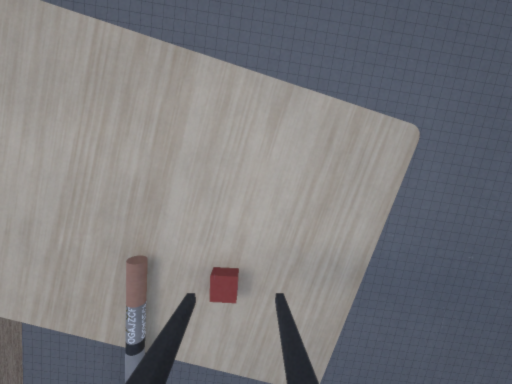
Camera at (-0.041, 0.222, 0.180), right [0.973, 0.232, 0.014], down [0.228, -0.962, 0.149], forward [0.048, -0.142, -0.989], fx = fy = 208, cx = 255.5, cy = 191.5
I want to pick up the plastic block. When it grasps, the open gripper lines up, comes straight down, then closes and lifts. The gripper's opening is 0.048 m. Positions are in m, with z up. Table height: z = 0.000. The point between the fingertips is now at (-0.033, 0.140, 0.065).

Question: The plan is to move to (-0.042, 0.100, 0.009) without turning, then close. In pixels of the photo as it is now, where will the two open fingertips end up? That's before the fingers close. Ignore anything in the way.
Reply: (194, 294) and (247, 294)

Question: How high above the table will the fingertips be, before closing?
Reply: 0.009 m

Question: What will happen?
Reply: It's held firmly, and lifts cleanly.

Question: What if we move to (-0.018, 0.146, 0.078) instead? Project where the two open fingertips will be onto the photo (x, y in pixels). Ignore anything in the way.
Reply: (218, 310) and (306, 309)

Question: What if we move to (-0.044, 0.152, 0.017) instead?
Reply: (201, 243) and (259, 244)
